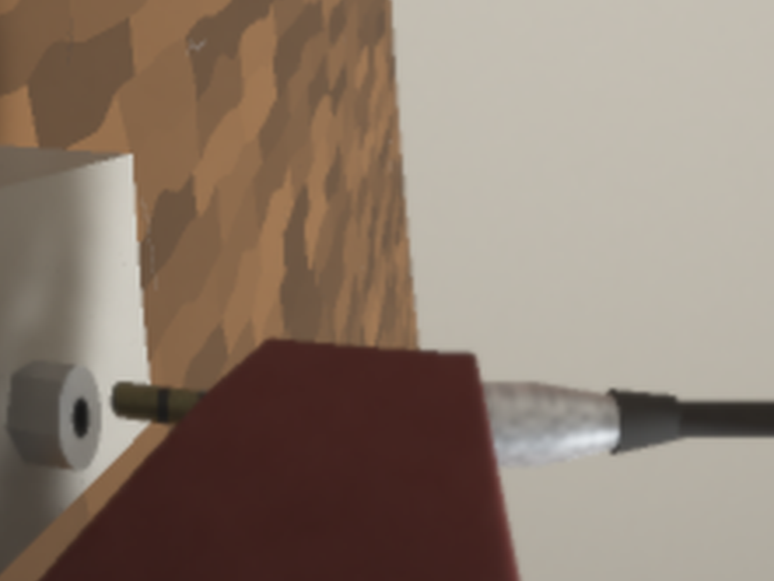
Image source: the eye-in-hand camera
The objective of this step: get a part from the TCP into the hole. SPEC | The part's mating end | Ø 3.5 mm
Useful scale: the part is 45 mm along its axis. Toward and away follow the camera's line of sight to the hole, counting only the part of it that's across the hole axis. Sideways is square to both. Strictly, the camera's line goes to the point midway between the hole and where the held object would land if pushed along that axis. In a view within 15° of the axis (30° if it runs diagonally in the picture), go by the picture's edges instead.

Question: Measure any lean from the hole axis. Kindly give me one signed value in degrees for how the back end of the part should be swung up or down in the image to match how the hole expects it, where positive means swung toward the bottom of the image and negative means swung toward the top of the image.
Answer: -2°

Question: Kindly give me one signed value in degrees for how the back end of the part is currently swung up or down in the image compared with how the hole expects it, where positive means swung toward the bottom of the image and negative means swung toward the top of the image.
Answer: +2°

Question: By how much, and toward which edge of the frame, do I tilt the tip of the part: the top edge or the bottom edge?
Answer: 2° toward the bottom edge

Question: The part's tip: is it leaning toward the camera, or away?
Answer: toward

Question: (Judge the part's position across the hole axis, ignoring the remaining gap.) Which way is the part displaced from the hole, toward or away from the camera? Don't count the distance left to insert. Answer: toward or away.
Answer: away

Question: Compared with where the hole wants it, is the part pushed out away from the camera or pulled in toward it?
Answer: Pushed out

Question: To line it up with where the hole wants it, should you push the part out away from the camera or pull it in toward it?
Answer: Pull in

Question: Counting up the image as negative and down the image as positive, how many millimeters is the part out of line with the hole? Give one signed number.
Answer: -2.1 mm

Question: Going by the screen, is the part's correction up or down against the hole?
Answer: The correction is down on the screen.
